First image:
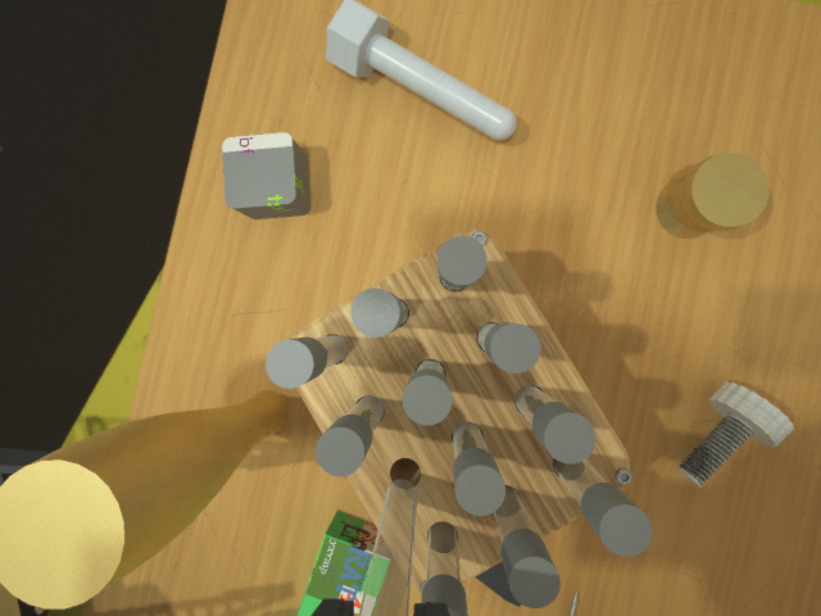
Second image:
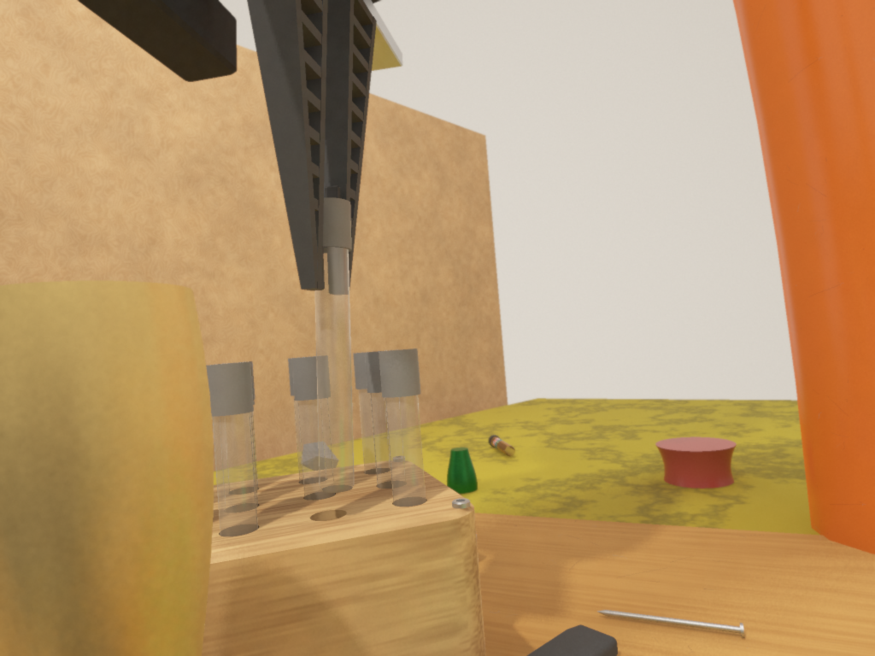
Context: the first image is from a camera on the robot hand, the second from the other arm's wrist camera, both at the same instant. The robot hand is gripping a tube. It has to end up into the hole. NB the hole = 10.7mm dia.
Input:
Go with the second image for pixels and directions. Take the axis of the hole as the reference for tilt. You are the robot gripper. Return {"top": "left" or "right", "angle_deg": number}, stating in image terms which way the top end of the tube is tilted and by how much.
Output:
{"top": "right", "angle_deg": 3}

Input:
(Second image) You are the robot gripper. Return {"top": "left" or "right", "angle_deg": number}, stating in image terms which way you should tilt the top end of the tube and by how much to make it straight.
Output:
{"top": "left", "angle_deg": 3}

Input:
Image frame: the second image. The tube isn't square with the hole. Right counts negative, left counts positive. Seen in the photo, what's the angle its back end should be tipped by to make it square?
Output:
3°

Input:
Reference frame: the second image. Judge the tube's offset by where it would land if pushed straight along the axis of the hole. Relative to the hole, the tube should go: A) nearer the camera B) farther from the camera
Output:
B

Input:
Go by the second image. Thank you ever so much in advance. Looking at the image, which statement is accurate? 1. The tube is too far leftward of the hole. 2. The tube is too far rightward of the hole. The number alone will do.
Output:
2
